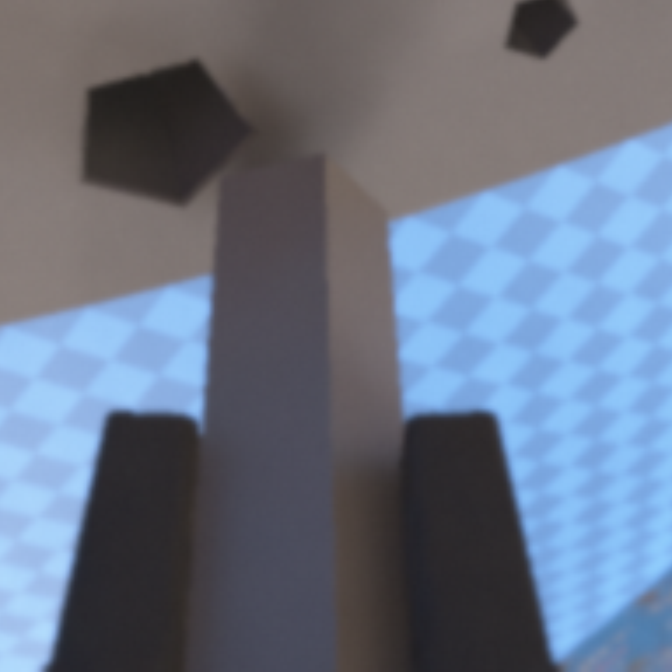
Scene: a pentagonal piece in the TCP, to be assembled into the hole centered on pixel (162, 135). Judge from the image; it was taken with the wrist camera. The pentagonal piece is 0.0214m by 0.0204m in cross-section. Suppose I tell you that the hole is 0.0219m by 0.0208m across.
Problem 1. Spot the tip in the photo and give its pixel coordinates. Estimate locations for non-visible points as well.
(296, 209)
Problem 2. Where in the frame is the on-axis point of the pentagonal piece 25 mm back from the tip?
(296, 373)
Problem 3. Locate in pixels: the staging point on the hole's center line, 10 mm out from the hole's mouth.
(174, 186)
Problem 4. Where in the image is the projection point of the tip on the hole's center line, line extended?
(169, 167)
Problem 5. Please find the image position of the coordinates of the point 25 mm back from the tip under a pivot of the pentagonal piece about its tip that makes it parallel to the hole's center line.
(352, 352)
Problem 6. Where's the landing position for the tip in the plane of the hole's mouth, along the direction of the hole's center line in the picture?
(284, 178)
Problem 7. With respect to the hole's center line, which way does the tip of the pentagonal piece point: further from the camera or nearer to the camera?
nearer
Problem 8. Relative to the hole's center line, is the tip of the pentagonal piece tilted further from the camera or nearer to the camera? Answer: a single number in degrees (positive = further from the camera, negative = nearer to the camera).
-3.6
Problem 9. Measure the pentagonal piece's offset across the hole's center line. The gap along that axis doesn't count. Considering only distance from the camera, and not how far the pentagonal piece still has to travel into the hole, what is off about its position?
It is too far from the camera
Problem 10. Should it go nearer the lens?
Yes
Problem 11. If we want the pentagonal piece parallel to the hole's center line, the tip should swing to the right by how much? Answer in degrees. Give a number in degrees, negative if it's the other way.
-15.0
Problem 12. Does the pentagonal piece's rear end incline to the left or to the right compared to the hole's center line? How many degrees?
15.0° left
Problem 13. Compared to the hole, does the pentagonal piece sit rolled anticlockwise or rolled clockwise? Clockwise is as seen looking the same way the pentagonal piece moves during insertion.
anticlockwise
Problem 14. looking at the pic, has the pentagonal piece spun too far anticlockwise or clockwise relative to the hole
anticlockwise
